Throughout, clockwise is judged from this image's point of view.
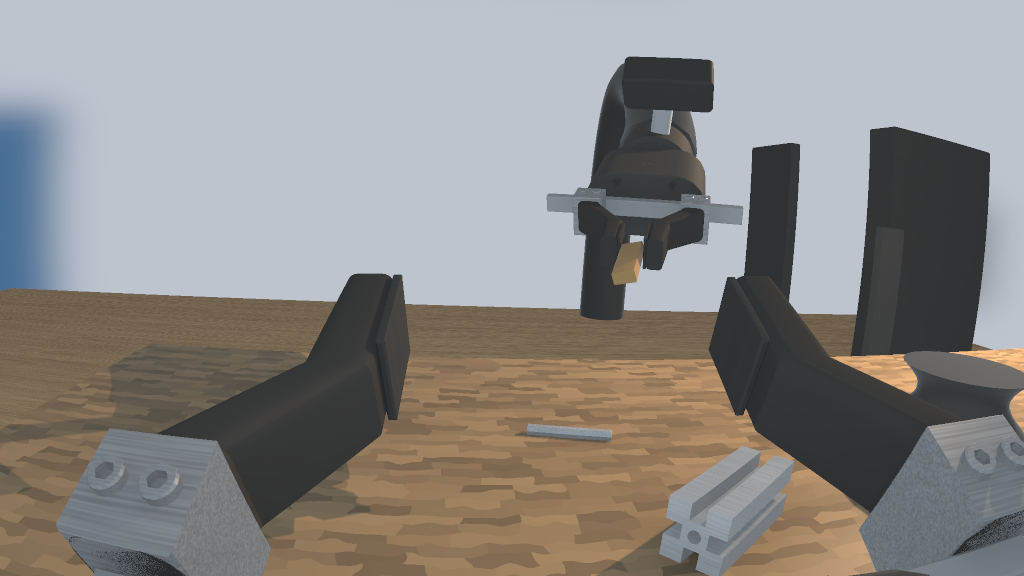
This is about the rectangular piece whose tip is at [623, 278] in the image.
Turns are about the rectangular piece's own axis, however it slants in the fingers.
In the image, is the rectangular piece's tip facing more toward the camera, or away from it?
Toward

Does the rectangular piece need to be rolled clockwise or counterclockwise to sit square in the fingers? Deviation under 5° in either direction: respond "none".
Clockwise
